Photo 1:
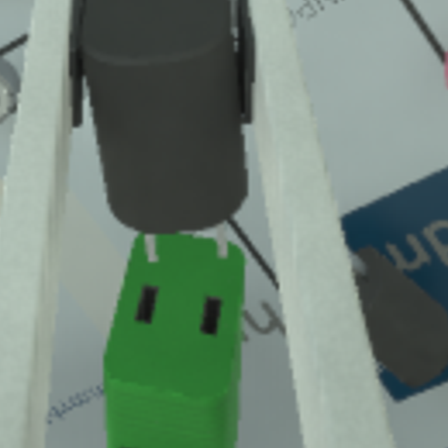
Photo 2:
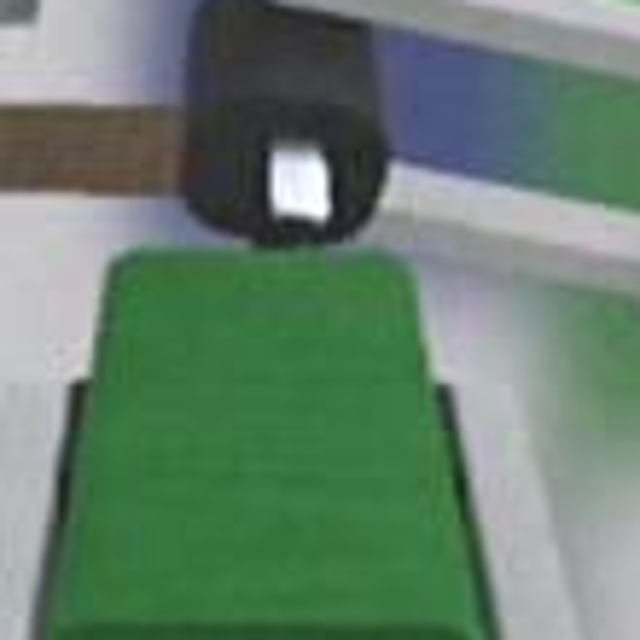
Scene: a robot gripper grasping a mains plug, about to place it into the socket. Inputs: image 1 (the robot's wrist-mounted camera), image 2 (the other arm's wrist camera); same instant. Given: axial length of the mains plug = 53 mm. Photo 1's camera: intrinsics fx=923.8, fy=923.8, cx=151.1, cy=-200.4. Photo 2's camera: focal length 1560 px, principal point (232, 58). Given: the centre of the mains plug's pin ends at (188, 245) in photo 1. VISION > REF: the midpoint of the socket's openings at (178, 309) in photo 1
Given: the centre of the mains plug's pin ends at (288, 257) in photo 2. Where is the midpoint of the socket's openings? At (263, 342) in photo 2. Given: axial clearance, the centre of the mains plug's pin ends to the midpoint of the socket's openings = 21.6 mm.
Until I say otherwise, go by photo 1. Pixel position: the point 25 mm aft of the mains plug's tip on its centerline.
(173, 138)
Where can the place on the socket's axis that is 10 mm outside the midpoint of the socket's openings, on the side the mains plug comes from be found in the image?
(179, 273)
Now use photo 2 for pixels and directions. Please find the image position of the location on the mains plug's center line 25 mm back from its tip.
(283, 145)
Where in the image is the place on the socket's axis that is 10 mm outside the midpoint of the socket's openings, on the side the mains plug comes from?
(262, 293)
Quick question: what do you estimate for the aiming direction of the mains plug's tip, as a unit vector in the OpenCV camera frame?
[0.00, 0.51, -0.86]
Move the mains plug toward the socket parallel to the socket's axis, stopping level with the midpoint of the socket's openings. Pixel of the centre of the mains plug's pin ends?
(293, 359)
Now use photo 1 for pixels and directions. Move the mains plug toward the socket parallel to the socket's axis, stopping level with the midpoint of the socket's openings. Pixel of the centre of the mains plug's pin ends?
(187, 326)
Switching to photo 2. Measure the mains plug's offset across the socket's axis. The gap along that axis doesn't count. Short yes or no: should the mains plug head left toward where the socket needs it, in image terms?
Yes
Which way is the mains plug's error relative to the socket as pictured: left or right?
Right
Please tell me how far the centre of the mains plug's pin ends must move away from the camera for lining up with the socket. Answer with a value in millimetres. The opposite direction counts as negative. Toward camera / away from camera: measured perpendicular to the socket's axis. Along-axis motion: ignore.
-2
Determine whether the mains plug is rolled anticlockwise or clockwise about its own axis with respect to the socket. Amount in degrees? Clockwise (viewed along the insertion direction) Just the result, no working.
11° anticlockwise
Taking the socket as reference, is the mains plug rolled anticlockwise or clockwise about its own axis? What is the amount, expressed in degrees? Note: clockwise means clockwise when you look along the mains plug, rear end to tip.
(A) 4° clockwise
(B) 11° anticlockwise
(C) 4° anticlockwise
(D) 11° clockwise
B
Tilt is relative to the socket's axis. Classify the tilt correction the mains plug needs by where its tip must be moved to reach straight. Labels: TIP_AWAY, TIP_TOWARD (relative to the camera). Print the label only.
TIP_TOWARD
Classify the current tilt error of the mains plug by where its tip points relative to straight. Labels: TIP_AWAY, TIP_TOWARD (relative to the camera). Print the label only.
TIP_AWAY
